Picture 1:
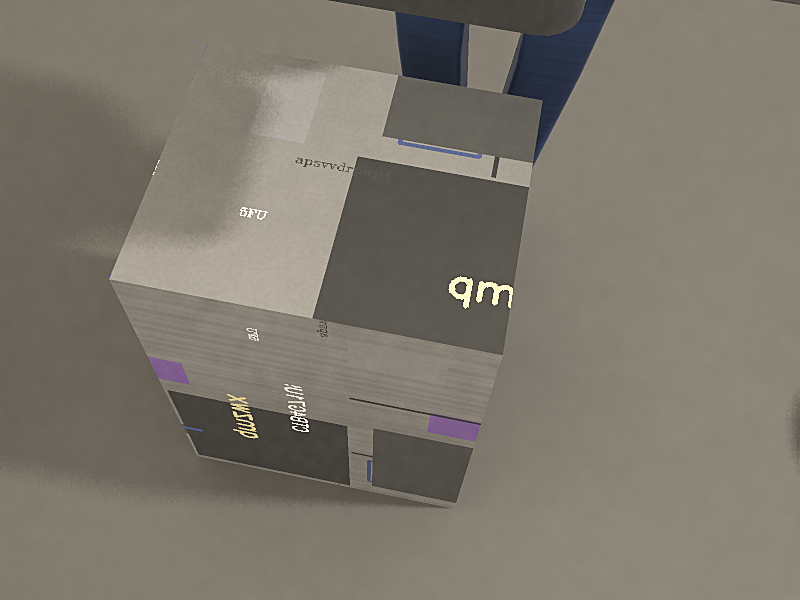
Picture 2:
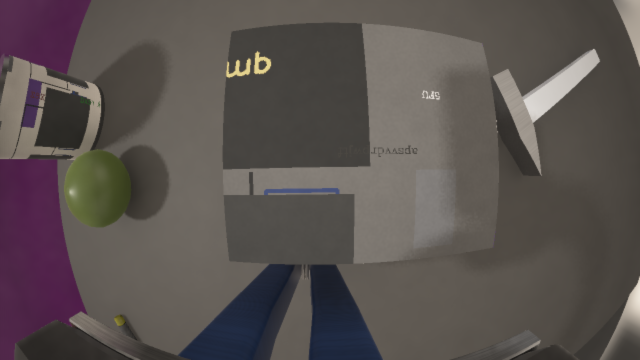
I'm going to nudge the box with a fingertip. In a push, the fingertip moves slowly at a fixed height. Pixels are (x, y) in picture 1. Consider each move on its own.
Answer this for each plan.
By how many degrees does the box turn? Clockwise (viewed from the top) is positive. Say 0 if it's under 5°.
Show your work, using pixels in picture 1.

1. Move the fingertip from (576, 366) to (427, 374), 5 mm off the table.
Center of mass: (345, 303)
Looking along the push, its line passes 1 mm left of the center of mass.
That leaves almost no lever to turn it.
Answer: 0

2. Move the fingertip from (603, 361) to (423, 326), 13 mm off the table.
Center of mass: (345, 303)
Looking along the push, its line passes 14 mm right of the center of mass.
Pushing on the right turns it counterclockwise.
Answer: -17

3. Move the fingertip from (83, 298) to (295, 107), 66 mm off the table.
Center of mass: (345, 303)
Looking along the push, its line passes 33 mm left of the center of mass.
Pushing on the left turns it clockwise.
Answer: 21
